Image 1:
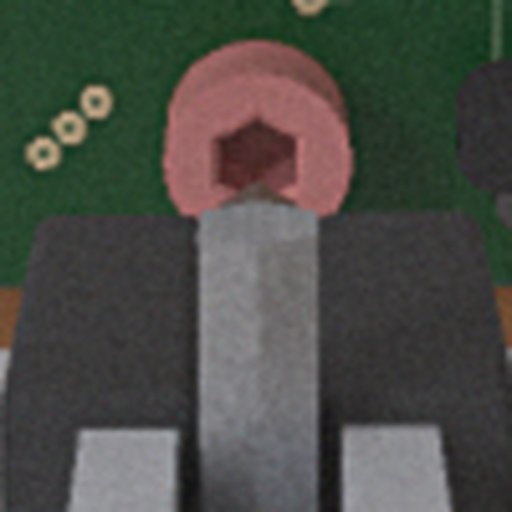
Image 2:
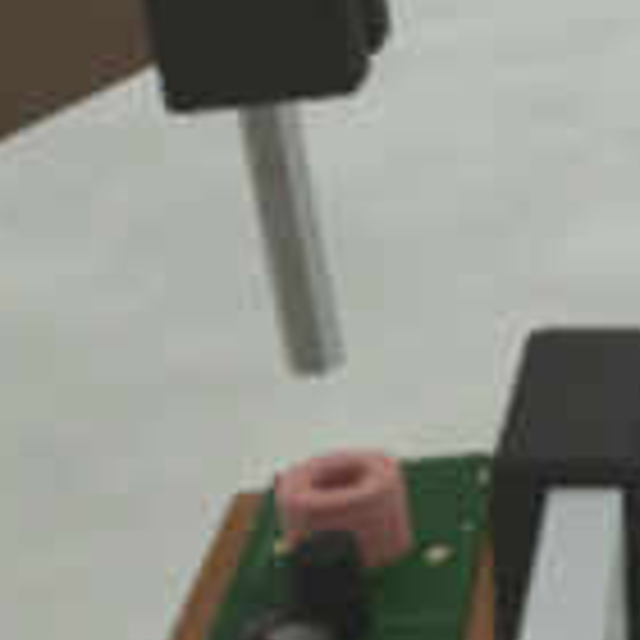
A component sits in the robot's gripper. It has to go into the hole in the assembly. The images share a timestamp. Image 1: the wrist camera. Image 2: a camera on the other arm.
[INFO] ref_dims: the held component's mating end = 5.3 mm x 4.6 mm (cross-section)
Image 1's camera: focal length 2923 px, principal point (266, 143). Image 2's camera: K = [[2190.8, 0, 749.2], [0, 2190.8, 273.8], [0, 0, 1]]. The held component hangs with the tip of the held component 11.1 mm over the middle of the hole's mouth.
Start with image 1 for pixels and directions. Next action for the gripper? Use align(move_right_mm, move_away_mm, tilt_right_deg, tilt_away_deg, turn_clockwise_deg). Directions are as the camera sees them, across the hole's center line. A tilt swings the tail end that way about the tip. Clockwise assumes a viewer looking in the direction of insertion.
align(0.0, 0.0, 0, 0, 0)
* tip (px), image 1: (258, 223)
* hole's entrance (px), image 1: (257, 163)
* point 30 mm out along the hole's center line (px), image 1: (258, 344)
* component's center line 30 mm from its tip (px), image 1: (259, 431)
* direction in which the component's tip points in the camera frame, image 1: [0.00, -0.30, 0.95]
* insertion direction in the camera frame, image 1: [0.00, -0.30, 0.95]
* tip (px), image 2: (316, 366)
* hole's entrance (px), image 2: (337, 476)
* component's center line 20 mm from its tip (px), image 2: (276, 157)
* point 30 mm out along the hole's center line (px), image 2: (278, 169)
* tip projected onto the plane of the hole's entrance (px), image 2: (337, 476)
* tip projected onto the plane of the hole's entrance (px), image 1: (257, 163)
